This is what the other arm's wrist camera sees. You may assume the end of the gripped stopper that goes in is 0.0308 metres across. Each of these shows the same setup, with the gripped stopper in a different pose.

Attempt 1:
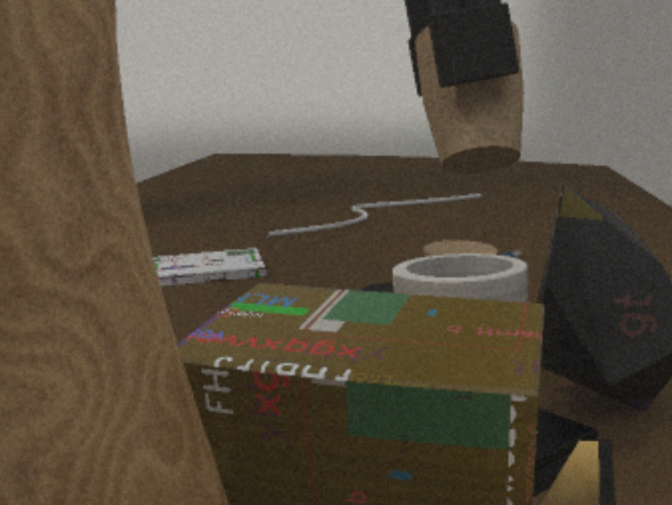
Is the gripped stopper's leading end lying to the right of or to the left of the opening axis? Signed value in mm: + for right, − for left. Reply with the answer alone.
6.8

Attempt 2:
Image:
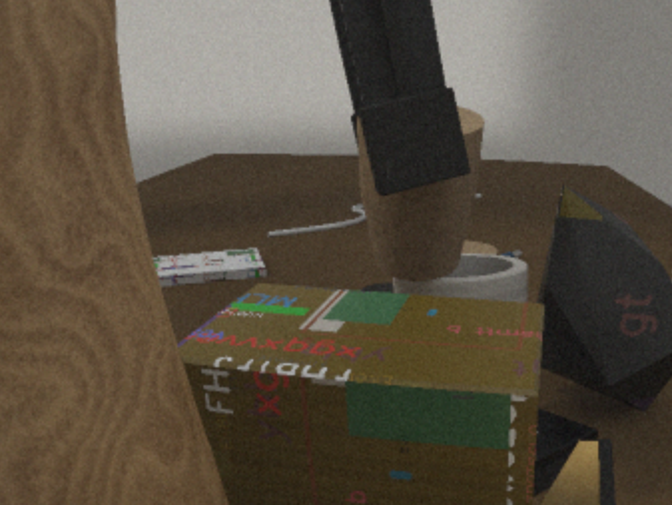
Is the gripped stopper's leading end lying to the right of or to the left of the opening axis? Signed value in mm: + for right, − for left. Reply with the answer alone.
-12.1

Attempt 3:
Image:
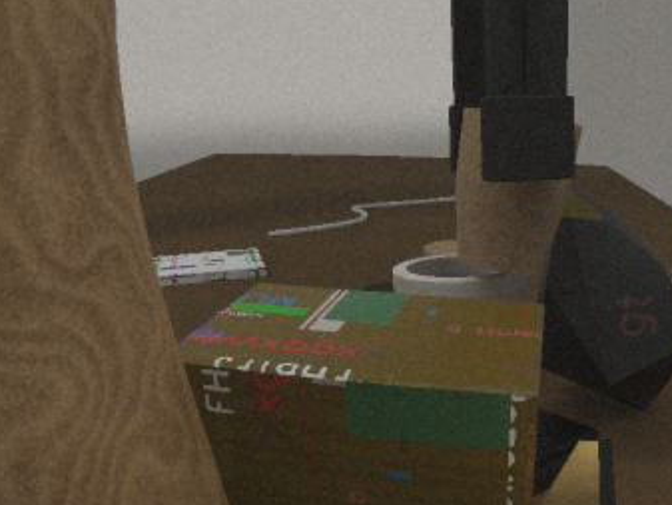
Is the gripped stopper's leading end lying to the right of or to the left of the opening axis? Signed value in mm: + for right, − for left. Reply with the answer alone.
11.5
